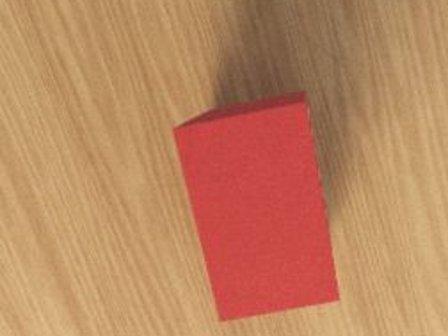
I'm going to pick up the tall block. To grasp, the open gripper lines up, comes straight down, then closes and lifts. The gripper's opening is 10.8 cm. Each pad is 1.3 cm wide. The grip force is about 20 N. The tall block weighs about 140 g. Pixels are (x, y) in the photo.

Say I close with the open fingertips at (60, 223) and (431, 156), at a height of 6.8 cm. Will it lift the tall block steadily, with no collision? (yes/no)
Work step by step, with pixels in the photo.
Way in: clear.
The fingers overlap it by 1.5 cm from their tips.
Width at the pads: 3.5 cm
Once gripped, the pads press on it head-on.
Weight: about 140 g
Center of mass: (267, 192), 0.6 cm horizontally from the middle of where it's gripped
The pads can hold that.
Answer: yes
